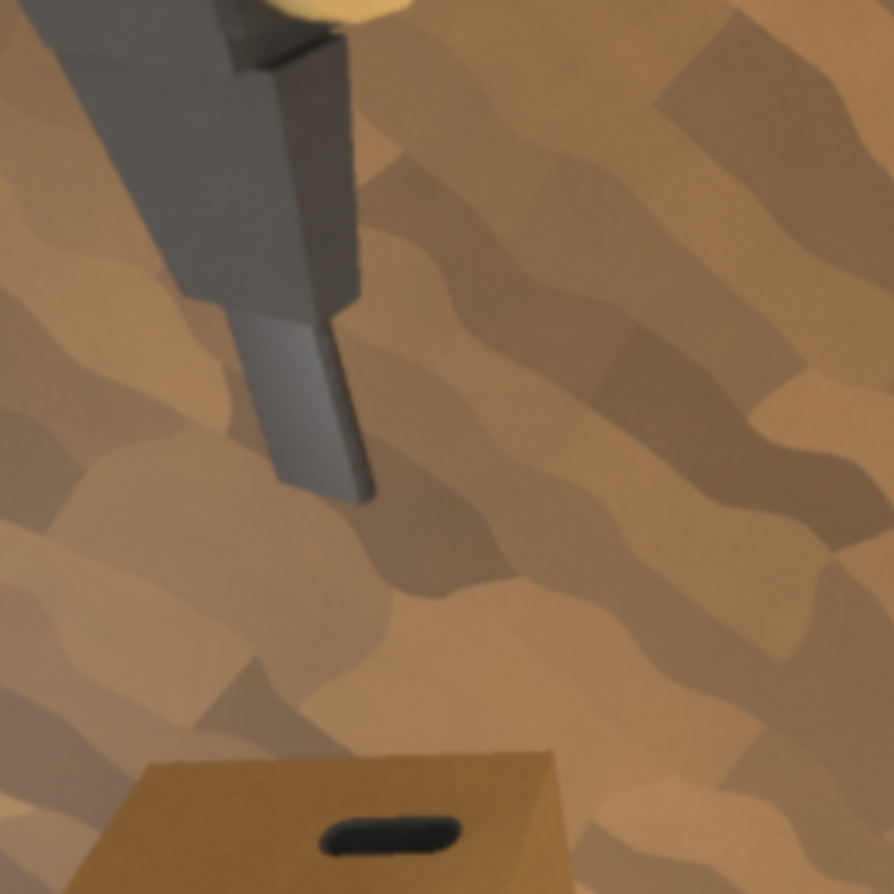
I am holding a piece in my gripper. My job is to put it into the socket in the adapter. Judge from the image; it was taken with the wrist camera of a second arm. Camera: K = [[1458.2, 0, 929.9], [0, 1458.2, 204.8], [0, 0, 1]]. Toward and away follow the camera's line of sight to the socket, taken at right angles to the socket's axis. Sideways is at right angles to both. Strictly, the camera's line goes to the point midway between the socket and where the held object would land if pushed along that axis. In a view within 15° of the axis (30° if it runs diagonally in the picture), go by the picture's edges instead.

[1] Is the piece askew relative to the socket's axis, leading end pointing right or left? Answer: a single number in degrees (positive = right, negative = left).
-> 4
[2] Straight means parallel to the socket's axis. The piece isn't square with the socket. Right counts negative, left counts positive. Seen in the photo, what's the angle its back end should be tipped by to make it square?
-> -4°
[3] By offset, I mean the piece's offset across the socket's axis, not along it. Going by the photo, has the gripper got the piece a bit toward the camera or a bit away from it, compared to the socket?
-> A bit away from the camera, 2.6 mm.
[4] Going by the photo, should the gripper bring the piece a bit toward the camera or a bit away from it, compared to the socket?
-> A bit toward the camera, 2.6 mm.
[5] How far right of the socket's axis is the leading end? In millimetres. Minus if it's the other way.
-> 0.4
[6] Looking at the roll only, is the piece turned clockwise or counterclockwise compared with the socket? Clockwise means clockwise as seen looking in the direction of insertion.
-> Clockwise
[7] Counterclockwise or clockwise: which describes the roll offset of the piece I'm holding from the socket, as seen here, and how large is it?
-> Clockwise, 23°.
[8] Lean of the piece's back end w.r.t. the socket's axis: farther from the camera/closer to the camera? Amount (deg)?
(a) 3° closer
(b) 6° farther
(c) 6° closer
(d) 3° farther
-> c
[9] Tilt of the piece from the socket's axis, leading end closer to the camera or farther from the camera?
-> Farther
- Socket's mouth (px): (391, 835)
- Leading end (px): (327, 487)
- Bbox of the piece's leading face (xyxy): [272, 467, 382, 508]
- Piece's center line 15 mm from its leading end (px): (255, 240)
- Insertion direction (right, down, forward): [0.03, 0.93, 0.36]
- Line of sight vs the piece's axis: 55°
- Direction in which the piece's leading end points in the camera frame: [0.04, 0.88, 0.47]
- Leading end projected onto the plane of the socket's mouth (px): (392, 803)
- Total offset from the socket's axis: 2.6 mm
